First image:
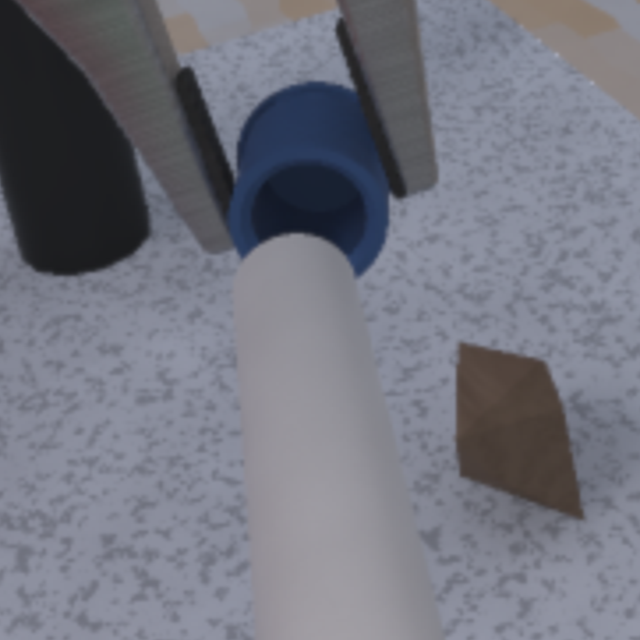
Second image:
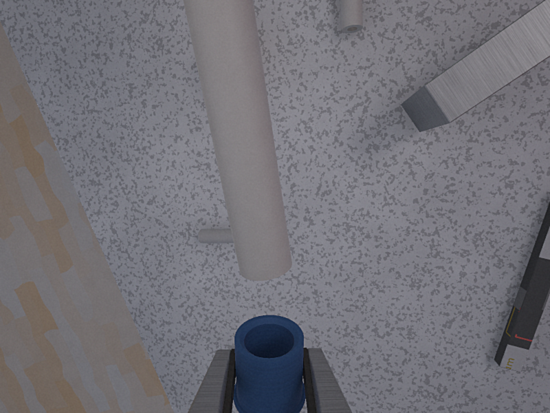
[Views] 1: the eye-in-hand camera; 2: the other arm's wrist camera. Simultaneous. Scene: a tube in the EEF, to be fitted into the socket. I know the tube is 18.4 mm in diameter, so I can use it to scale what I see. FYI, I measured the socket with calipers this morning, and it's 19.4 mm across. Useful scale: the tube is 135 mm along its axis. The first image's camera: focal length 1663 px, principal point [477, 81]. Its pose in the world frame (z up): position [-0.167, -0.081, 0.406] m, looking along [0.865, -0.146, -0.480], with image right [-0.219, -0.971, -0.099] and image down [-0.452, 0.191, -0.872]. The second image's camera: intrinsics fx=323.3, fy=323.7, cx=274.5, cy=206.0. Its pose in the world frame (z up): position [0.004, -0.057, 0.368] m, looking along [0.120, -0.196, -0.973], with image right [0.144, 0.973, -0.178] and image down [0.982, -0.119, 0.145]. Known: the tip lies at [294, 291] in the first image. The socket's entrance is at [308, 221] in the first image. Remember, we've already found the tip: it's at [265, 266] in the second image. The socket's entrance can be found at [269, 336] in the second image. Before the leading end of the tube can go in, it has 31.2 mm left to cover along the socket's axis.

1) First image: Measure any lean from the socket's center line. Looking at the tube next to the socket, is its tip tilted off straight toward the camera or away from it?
Its tip is tilted off away from the camera.
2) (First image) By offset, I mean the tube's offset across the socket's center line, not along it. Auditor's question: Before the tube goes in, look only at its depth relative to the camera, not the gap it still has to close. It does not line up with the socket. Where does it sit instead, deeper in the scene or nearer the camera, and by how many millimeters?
Nearer the camera, 3.0 mm
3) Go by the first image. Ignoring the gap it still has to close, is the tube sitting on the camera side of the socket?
Yes
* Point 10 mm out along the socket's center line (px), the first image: [304, 247]
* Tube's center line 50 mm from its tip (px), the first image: [320, 457]
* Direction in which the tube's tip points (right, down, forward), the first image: [-0.17, -0.28, 0.95]
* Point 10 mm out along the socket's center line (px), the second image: [269, 313]
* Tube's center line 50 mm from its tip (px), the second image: [239, 118]
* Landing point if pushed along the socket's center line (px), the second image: [266, 341]
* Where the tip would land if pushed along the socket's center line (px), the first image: [308, 204]
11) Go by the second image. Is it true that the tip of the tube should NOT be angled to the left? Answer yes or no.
no
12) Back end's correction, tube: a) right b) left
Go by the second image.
a
